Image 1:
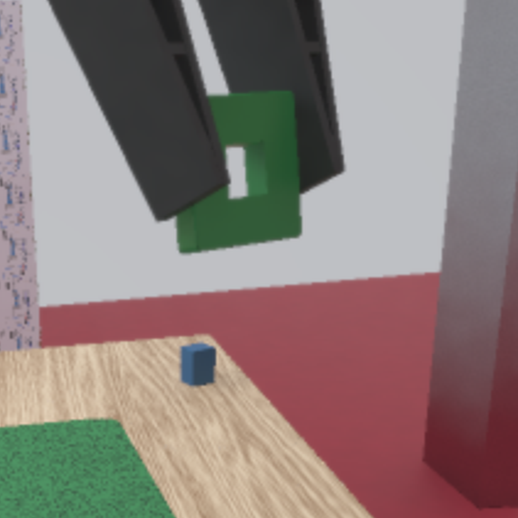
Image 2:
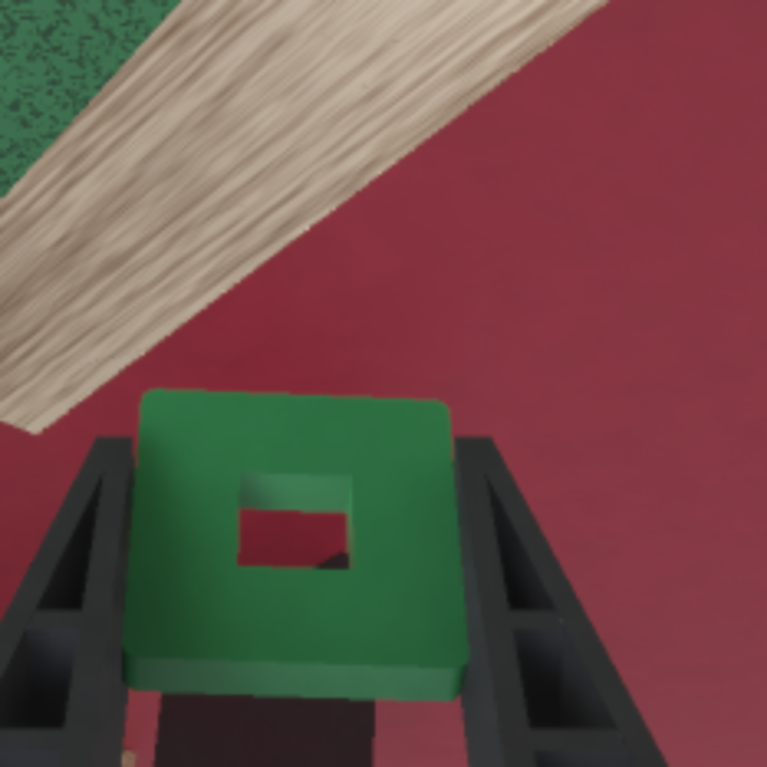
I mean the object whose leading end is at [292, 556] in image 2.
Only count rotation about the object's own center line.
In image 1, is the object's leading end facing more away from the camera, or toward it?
Toward

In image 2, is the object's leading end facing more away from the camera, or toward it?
Away
